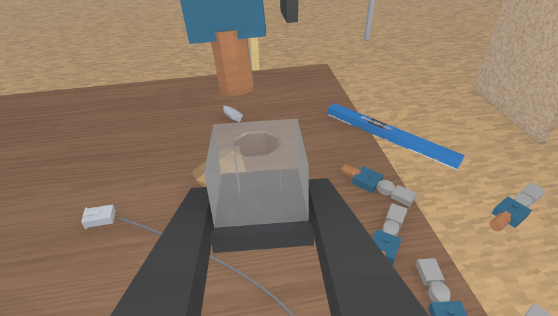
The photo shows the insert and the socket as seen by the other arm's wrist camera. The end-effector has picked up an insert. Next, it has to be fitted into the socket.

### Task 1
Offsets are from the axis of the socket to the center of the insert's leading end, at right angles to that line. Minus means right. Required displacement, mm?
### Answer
-4.4 mm
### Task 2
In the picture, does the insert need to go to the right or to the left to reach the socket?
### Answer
It needs to go to the right.
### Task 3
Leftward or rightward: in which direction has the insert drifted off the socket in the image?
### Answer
Leftward
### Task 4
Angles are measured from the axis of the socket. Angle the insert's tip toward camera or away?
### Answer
away
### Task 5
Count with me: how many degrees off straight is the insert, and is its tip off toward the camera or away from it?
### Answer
3 degrees, toward the camera.
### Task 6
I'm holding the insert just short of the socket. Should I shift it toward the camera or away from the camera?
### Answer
I should shift it toward the camera.
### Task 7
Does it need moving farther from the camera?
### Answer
No.
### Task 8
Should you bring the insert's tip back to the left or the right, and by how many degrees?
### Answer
The left, 3°
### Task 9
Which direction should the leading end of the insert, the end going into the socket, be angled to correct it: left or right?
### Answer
left
